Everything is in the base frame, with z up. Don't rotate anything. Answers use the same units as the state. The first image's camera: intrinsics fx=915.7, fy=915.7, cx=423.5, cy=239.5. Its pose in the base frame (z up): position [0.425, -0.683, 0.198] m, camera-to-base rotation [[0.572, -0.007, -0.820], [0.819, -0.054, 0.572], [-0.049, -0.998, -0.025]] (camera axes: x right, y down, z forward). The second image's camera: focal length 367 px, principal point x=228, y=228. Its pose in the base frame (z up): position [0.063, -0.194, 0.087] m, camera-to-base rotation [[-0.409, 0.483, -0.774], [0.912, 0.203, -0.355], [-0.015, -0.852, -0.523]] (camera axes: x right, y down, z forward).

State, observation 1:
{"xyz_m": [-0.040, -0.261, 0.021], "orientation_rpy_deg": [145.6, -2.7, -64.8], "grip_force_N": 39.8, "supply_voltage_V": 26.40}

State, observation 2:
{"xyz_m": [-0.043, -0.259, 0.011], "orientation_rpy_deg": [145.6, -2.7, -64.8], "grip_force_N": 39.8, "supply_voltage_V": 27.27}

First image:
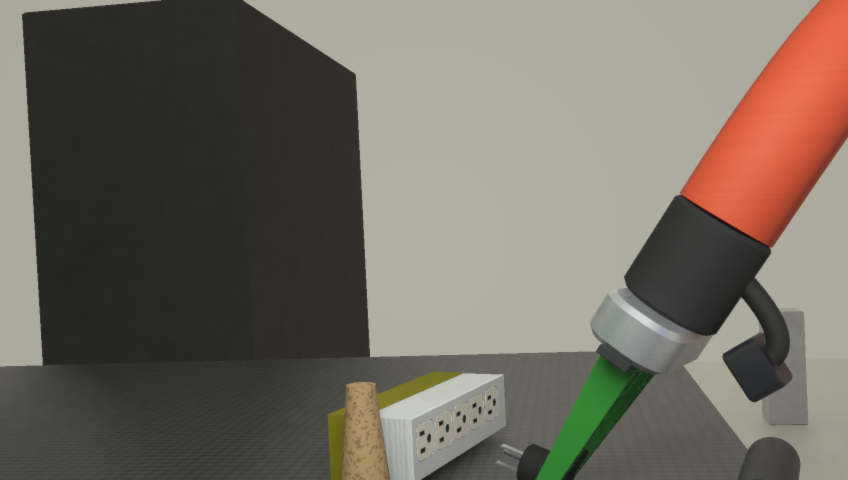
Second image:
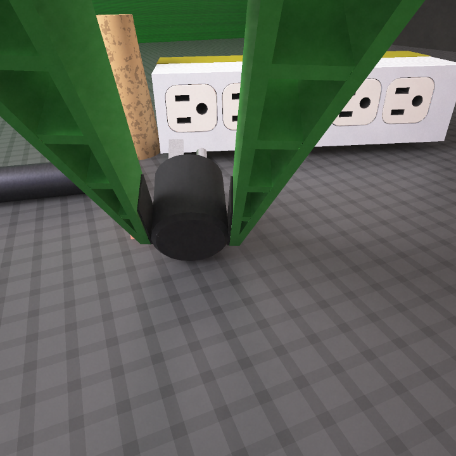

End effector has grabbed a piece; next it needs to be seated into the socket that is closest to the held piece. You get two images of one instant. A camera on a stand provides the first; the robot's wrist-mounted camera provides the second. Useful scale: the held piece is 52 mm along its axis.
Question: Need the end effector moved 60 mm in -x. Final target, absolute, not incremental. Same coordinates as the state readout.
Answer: [-0.103, -0.259, 0.011]

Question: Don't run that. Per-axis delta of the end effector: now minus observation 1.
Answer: [-0.003, 0.002, -0.010]
